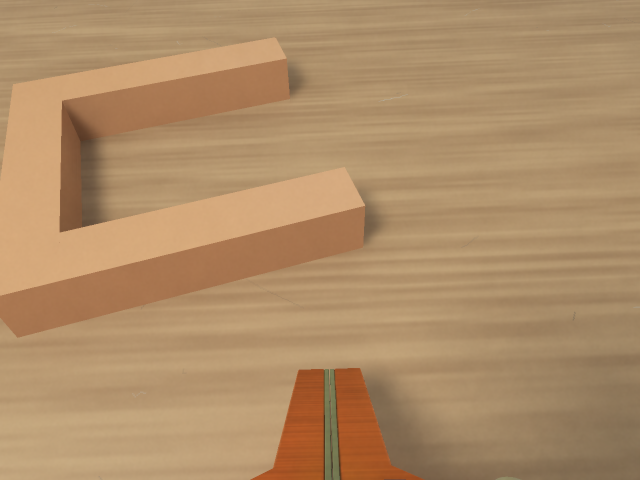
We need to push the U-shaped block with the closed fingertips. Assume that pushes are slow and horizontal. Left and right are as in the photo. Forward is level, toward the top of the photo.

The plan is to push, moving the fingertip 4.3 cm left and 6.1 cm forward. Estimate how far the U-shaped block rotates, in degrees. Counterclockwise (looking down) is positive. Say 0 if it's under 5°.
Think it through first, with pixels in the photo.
The push goes from (330, 411) to (175, 206).
In the photo, it goes mostly up.
The center of mass is at (140, 164). Projected to the push's height, it's at (138, 160).
The push's line passes through the center of mass.
Pushing up, through the center of mass, slides it with almost no turn.
Answer: 0

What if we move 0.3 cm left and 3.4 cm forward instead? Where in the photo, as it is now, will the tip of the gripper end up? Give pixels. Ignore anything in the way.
(316, 280)

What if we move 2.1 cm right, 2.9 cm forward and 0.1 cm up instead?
(416, 290)
